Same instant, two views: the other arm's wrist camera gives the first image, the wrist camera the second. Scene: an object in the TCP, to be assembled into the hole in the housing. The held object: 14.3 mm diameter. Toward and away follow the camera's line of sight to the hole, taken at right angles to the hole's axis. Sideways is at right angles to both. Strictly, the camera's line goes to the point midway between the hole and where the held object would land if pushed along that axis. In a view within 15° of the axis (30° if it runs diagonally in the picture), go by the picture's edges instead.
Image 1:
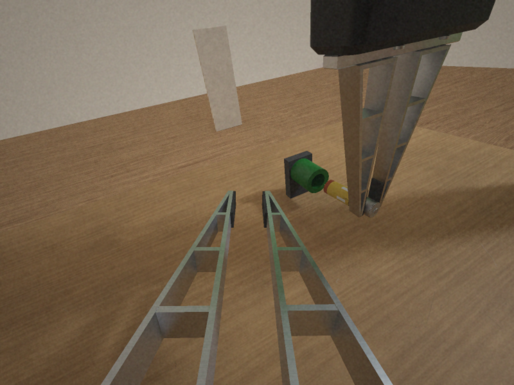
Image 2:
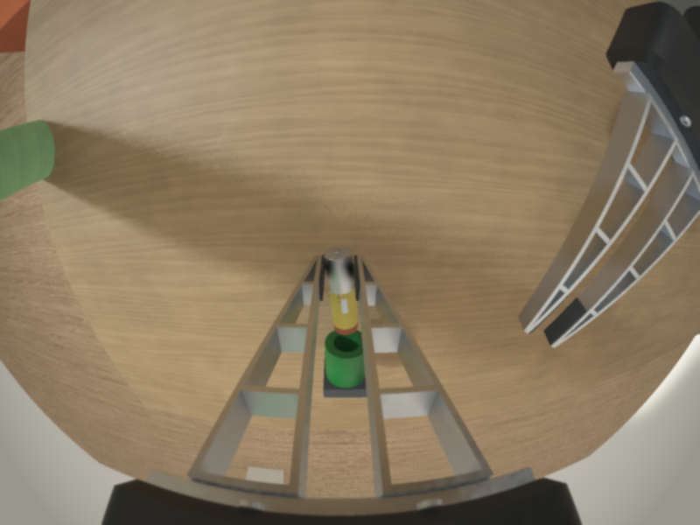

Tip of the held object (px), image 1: (328, 186)
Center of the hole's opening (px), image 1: (318, 181)
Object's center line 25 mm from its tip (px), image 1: (349, 197)
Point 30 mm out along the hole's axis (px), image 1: (338, 195)
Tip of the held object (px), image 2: (346, 326)
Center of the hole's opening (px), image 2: (346, 342)
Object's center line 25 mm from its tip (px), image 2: (342, 292)
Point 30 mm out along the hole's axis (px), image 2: (347, 305)
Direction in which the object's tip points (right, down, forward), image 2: [0.08, 0.86, 0.51]
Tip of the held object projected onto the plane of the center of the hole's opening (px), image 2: (345, 344)
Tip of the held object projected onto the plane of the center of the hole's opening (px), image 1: (318, 179)
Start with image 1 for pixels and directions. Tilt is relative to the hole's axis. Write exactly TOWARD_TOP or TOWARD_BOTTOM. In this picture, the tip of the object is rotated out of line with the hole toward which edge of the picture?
TOWARD_BOTTOM
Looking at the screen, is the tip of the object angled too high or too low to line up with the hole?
Too low
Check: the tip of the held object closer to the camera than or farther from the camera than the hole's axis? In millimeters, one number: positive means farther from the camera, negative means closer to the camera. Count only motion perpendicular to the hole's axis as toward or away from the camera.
-1
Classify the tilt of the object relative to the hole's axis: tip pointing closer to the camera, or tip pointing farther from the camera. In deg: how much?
3° closer
